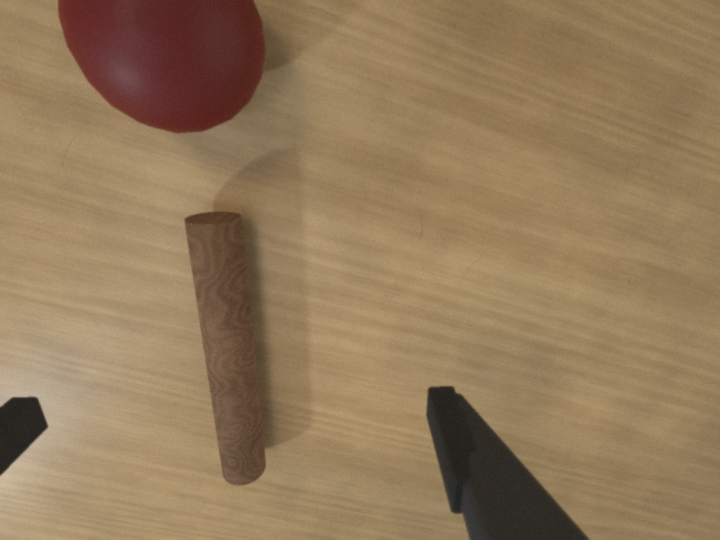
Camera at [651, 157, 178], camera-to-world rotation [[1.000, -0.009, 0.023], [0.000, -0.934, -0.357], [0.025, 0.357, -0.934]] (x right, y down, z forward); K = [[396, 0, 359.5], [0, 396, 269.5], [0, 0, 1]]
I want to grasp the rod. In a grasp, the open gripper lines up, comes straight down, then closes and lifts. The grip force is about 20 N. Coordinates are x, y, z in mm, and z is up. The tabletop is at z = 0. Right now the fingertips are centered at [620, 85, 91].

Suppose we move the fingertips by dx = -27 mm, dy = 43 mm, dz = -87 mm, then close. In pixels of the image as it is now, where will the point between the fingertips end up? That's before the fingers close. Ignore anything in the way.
[215, 189]

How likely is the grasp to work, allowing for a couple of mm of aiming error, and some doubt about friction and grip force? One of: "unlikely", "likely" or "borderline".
unlikely

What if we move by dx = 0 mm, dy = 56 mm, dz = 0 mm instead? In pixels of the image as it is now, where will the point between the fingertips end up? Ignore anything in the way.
[208, 197]

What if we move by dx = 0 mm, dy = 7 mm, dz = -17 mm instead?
[249, 349]
